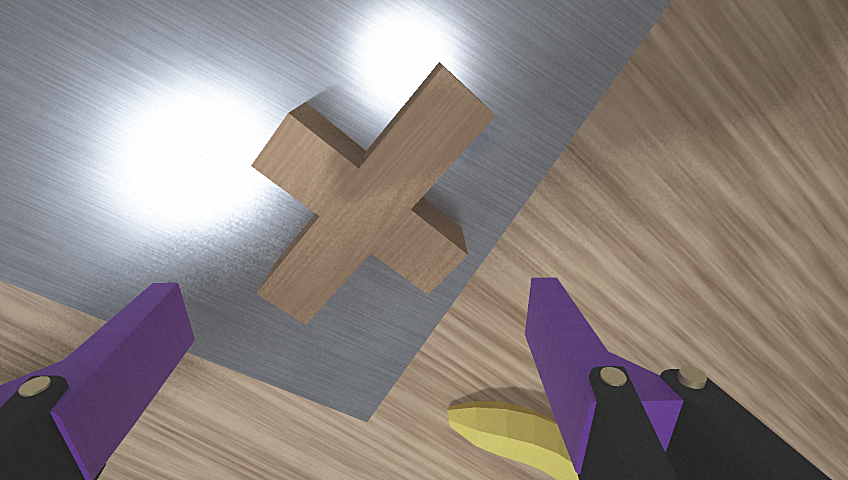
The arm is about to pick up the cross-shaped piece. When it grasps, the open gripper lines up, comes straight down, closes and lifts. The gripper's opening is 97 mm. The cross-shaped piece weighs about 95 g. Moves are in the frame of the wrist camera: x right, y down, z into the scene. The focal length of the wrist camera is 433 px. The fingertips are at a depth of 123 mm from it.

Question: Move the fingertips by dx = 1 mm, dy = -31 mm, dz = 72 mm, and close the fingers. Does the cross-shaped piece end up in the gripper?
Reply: Yes.

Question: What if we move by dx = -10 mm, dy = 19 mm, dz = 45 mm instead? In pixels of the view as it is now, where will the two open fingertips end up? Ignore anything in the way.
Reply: (224, 343) and (474, 339)

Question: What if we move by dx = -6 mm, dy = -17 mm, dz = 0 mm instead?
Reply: (164, 252) and (505, 248)
